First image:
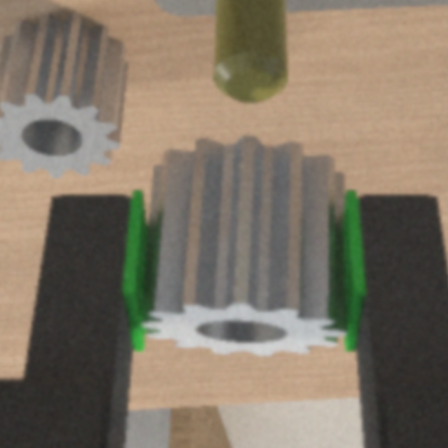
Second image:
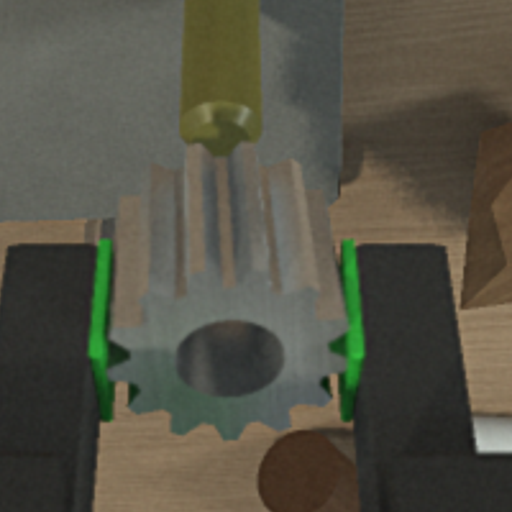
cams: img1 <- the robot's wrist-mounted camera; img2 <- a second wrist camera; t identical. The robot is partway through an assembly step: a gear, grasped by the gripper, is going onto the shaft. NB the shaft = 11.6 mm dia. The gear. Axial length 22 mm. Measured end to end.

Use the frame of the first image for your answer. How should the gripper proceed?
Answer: Tilt the gear's tail end 2.7° right and 13.6° towards the camera, pivoting on its leading end. Shift the gear 1 mm towards the camera. Then guide it straight on.
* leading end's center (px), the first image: (249, 175)
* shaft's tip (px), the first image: (251, 86)
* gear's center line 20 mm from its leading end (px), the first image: (242, 315)
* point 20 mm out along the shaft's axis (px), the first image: (251, 196)
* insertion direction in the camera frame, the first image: [0.00, -0.74, 0.67]
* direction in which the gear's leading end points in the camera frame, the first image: [0.05, -0.88, 0.47]
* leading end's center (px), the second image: (221, 227)
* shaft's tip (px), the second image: (220, 139)
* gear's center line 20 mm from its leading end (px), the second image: (229, 345)
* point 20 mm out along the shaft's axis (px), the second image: (219, 262)
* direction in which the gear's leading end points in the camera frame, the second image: [-0.05, -0.57, 0.82]
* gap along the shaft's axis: 16 mm
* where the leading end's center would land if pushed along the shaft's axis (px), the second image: (222, 133)
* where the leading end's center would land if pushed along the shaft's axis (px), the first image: (249, 92)

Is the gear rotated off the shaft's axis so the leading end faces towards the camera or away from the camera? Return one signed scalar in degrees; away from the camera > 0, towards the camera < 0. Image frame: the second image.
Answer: 13.6

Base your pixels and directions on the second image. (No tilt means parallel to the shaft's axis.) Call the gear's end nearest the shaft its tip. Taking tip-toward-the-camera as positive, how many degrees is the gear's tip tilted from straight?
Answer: -13.6 degrees
